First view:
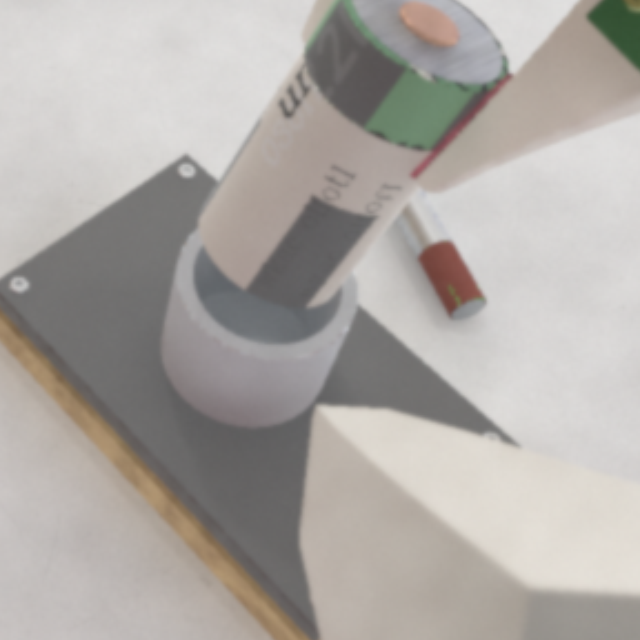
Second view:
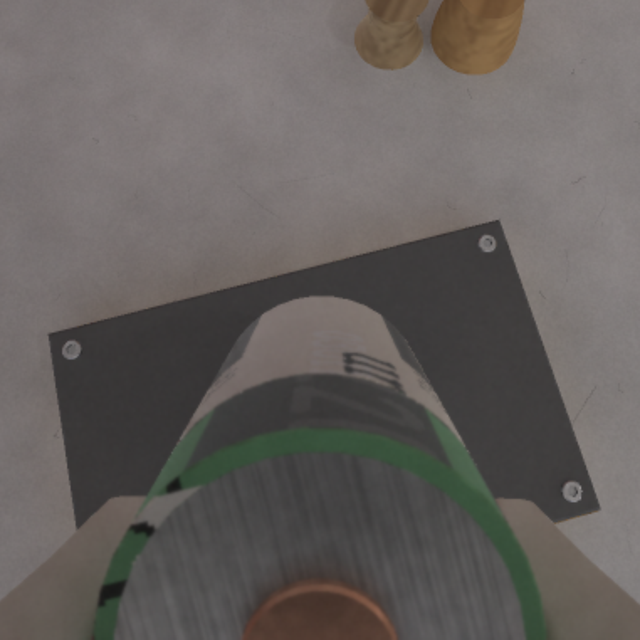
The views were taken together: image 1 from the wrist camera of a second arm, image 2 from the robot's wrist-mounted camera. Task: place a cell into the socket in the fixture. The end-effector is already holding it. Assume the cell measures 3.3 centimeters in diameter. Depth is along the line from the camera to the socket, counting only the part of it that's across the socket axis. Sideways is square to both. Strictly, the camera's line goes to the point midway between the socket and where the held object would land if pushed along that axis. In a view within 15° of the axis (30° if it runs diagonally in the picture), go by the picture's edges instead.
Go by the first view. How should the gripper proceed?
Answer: Swing the cell's top 14° to the left and 15° toward the viewer, pivoting on its tip. Move the cell 1.8 mm to the right and 3.2 mm away from the viewer. Then push it straight in.

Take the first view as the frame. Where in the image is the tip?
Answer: (268, 247)

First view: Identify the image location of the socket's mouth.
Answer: (267, 280)

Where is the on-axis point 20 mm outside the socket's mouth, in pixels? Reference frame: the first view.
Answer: (284, 228)

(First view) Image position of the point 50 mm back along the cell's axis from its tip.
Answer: (394, 72)

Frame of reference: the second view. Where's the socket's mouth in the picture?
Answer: (326, 420)

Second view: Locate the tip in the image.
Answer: (321, 396)

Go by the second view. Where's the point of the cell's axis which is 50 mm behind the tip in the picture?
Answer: (320, 568)

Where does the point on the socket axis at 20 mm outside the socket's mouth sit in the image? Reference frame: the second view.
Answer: (327, 418)

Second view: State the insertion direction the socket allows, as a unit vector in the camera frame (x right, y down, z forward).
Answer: [0.00, 0.28, 0.96]

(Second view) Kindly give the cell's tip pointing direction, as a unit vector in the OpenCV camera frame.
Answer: [0.00, -0.06, 1.00]

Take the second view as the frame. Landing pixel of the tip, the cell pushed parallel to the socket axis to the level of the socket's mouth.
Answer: (321, 400)

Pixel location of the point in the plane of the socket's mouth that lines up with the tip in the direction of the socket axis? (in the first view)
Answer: (255, 288)
